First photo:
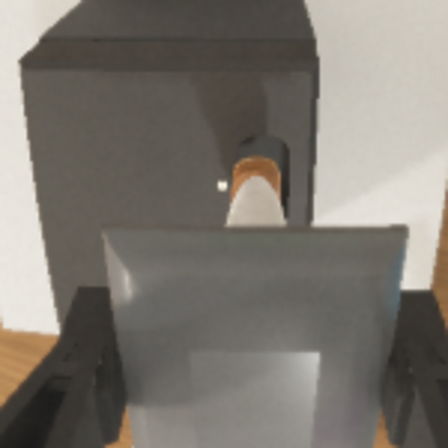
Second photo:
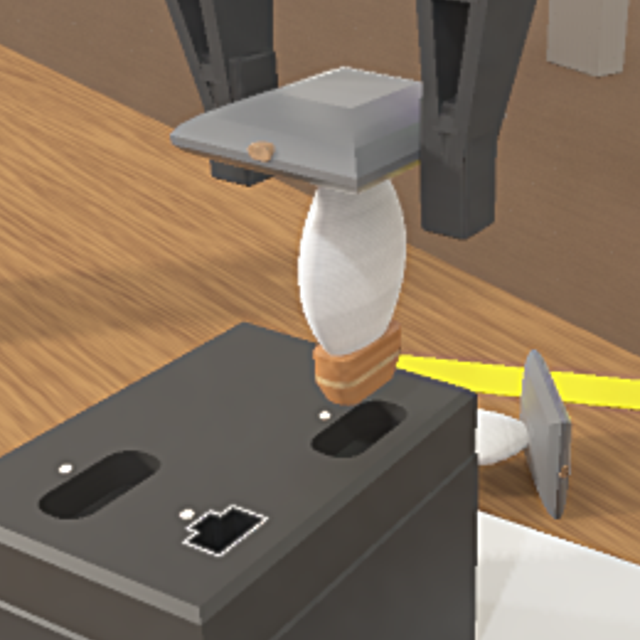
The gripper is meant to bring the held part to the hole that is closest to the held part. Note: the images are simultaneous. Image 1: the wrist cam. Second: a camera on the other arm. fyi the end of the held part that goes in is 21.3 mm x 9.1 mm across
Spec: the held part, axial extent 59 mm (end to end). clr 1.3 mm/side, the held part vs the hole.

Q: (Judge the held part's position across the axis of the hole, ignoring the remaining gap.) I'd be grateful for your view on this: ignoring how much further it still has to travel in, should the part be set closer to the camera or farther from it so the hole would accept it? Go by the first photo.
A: farther
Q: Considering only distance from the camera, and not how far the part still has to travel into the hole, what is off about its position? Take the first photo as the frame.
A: It is too close to the camera
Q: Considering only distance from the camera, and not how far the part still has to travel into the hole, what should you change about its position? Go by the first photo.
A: Move it farther from the camera
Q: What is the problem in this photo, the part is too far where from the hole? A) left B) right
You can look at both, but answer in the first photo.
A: A
